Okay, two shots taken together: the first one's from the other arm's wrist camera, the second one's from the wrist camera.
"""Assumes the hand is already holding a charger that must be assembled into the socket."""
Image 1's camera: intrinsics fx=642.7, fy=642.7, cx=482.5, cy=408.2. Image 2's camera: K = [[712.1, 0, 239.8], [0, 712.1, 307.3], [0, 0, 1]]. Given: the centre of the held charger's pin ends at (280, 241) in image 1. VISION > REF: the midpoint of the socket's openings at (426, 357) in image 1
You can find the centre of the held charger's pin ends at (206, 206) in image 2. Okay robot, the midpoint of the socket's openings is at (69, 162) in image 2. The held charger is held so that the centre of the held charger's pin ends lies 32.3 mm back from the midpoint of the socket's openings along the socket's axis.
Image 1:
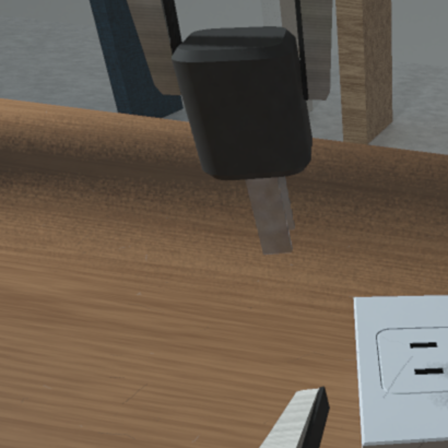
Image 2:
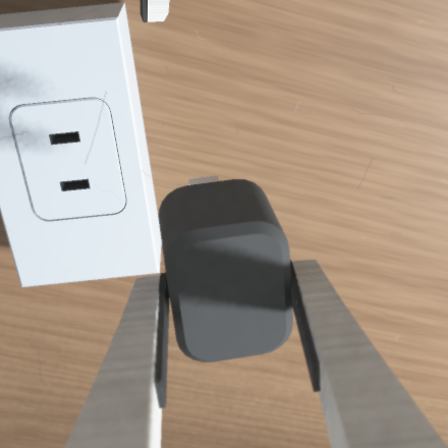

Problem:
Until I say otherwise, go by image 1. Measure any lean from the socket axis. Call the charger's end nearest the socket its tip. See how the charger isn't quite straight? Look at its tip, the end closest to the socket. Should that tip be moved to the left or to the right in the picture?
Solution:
Left
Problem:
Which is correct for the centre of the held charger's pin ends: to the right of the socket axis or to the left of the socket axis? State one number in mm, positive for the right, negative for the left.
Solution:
-34.2
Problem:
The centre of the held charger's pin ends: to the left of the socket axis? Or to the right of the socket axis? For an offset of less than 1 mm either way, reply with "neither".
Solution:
left
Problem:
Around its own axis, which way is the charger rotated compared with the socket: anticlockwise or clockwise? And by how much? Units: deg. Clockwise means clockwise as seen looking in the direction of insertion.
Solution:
0.0 degrees
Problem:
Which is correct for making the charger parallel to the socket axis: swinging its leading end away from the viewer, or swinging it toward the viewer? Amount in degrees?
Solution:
0.2 degrees toward
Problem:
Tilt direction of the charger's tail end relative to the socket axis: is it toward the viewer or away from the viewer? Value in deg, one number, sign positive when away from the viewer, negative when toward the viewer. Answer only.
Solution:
-0.2
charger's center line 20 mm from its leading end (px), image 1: (260, 151)
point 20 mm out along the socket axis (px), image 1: (427, 290)
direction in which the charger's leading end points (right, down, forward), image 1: [0.01, 0.78, 0.63]
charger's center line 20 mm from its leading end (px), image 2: (217, 246)
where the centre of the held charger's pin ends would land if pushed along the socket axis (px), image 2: (203, 156)
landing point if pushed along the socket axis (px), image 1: (294, 358)
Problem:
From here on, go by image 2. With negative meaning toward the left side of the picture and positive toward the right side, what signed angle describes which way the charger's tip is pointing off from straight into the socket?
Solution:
-4.6°
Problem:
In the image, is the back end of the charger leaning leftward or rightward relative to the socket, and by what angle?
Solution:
Rightward, 4.6°
